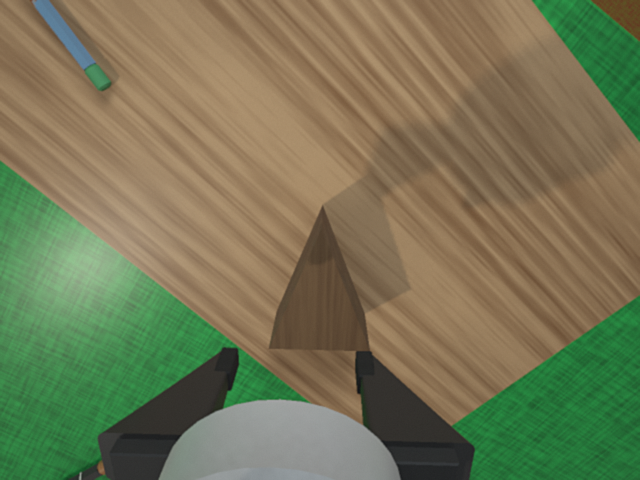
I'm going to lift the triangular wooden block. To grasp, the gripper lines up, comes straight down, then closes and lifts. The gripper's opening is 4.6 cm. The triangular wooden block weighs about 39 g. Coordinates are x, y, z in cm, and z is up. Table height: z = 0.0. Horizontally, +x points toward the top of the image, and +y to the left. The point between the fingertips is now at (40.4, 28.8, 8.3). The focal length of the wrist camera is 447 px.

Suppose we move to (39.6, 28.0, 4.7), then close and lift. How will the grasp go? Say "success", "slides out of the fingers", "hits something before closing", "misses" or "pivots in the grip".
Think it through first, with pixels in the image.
Open fingertips: (271, 323) and (367, 326)
Their height above the table: 4.7 cm
Way in: clear.
Between the pads: nothing. They close 1.0 cm short of it.
Answer: misses
